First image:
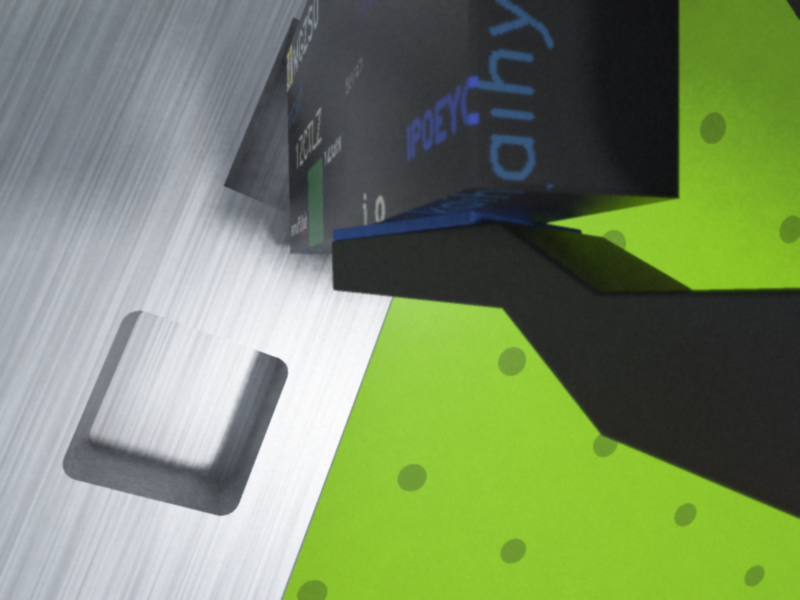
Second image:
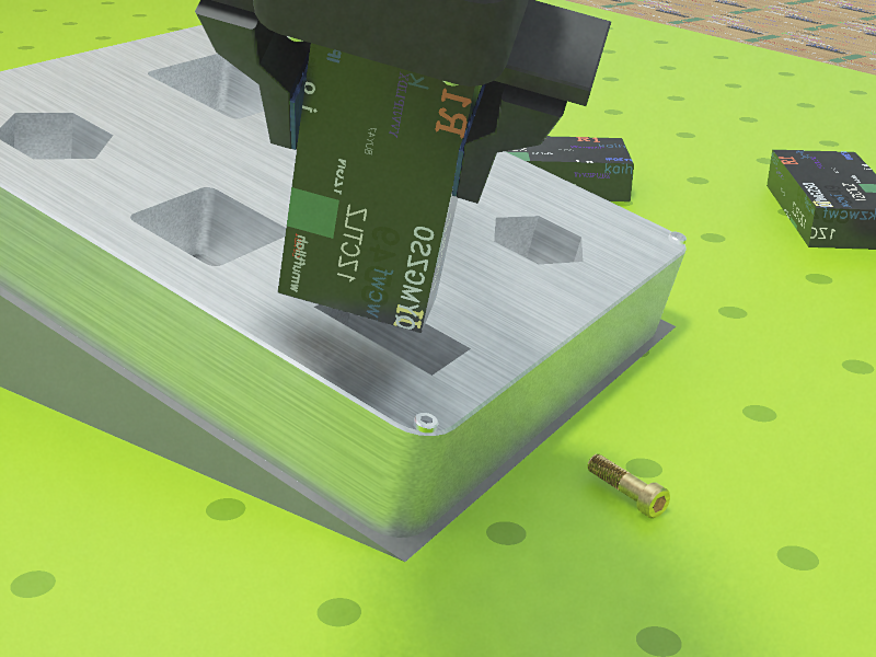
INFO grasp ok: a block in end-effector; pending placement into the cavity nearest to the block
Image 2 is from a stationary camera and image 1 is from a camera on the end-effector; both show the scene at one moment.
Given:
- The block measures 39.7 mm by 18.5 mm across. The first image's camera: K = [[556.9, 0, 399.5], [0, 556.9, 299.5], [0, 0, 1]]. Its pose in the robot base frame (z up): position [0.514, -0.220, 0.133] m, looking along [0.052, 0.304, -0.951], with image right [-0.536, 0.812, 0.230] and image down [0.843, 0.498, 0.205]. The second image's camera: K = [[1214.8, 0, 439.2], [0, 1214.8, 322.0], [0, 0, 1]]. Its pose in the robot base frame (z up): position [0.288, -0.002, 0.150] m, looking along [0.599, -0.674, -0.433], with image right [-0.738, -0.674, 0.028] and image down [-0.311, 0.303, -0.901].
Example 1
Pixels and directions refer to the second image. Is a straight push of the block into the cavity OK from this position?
No. Twist the block 22 degrees clockwise, as seen from its tail end. Move the block 11.0 mm right and 3.5 mm away from the camera. Then guide it straight in.

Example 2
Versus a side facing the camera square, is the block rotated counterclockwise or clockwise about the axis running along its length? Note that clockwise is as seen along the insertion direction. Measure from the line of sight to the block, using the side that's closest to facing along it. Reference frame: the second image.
clockwise
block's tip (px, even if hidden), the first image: (333, 158)
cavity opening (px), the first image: (301, 120)
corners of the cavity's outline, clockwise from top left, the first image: (293, 17), (373, 60), (309, 222), (223, 185)
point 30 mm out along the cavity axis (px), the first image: (326, 66)
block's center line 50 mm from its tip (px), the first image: (425, 69)
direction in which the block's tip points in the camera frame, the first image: [-0.34, -0.02, 0.94]
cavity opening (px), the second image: (392, 327)
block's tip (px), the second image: (358, 296)
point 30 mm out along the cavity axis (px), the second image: (413, 234)
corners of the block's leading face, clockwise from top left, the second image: (299, 262), (434, 299), (419, 332), (279, 293)
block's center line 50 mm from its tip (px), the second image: (387, 129)
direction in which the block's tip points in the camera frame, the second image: [-0.18, 0.81, 0.55]
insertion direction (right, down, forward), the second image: [-0.21, 0.82, 0.53]
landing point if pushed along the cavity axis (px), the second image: (351, 325)
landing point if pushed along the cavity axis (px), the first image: (324, 168)
